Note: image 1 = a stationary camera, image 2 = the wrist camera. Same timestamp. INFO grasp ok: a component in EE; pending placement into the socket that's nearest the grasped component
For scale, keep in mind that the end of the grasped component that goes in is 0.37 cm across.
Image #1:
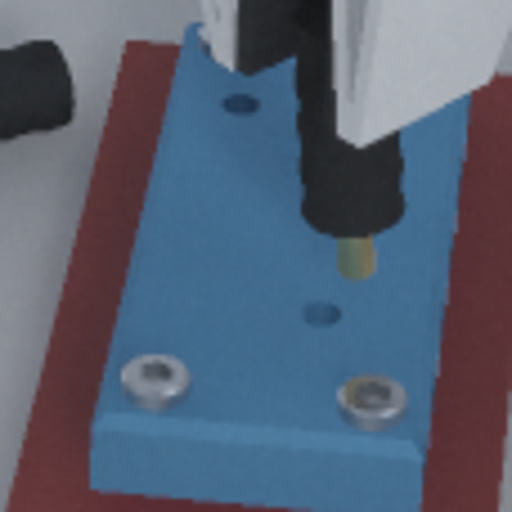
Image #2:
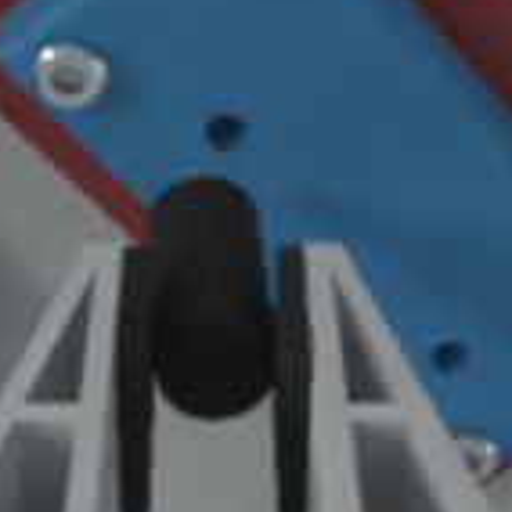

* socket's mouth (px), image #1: (320, 313)
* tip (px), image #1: (356, 270)
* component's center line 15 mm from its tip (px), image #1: (350, 146)
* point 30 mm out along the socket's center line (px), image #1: (334, 61)
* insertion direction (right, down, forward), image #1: [-0.06, 0.82, 0.57]
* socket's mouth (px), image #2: (225, 132)
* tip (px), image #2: (199, 184)
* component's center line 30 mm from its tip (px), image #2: (215, 369)
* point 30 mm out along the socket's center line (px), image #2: (228, 325)
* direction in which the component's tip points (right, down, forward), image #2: [-0.05, -0.46, 0.88]
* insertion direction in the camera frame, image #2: [0.00, -0.53, 0.85]
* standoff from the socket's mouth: 5.7 mm
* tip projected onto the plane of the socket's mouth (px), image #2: (200, 152)
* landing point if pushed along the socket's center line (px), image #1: (353, 316)
